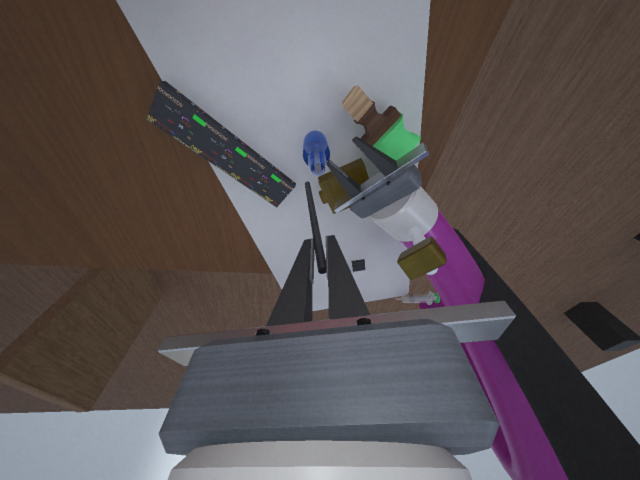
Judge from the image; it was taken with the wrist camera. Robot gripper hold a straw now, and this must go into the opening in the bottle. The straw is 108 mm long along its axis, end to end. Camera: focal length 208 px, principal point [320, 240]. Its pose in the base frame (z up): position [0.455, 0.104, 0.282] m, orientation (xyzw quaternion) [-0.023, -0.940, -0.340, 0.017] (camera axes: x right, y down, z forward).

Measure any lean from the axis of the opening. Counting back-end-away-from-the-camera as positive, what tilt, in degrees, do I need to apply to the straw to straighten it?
2 degrees

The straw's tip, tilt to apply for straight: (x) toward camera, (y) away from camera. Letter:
x

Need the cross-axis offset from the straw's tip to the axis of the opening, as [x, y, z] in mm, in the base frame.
[-10.6, -4.8, 0.0]

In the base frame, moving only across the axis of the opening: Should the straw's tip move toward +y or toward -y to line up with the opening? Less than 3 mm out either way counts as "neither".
-y

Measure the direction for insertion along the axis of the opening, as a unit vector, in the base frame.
[0.00, 0.00, -1.00]

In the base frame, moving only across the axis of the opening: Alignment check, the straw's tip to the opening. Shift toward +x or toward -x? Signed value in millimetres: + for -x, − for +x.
+11

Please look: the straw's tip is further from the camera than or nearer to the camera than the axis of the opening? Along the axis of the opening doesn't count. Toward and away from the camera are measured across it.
Further

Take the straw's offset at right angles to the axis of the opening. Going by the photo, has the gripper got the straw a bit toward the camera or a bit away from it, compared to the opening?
A bit away from the camera, 5 mm.
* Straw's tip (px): [307, 183]
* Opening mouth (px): [317, 168]
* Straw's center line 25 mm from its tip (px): [309, 196]
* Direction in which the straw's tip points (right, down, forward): [-0.12, -0.60, 0.79]
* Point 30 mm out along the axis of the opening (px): [319, 181]
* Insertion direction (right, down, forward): [-0.05, -0.64, 0.77]

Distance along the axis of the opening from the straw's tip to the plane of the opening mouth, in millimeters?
Unclear at this size: about 20 to 43 mm. A closer look would settle it.
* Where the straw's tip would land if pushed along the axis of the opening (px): [307, 173]
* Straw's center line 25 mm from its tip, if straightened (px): [307, 197]
